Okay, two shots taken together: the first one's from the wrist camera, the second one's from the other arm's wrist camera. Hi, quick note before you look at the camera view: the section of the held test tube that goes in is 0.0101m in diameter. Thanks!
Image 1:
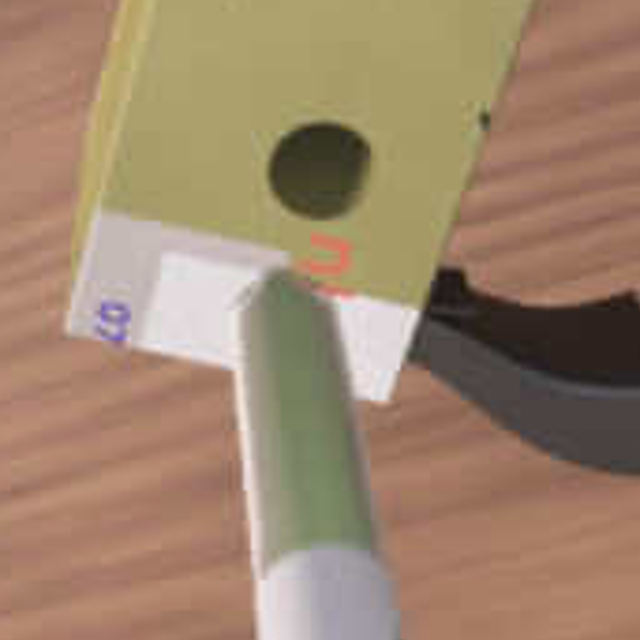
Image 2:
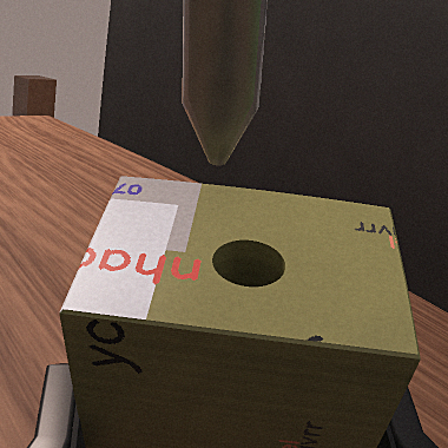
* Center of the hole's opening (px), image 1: [322, 171]
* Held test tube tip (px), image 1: [277, 277]
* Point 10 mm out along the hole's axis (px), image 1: [329, 211]
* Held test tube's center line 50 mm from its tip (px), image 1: [324, 588]
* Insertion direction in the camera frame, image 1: [-0.01, -0.66, 0.75]
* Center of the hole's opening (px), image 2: [249, 262]
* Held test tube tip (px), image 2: [217, 160]
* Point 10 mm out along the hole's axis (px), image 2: [255, 207]
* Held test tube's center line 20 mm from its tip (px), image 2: [224, 25]
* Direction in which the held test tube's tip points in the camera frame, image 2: [0.01, 0.69, 0.72]
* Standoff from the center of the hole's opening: 14.5 mm
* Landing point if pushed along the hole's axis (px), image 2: [212, 242]
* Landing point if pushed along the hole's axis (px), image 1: [270, 214]
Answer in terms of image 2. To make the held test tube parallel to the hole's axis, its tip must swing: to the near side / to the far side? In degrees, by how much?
Near side, 1°
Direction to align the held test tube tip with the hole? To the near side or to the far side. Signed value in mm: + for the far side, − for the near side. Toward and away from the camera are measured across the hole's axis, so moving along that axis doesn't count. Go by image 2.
-3.9
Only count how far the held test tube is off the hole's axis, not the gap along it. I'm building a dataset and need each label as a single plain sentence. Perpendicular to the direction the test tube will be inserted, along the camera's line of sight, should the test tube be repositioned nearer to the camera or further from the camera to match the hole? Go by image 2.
It should be repositioned nearer to the camera.
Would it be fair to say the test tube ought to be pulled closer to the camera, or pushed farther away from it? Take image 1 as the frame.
pulled
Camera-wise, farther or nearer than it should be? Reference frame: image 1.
Farther
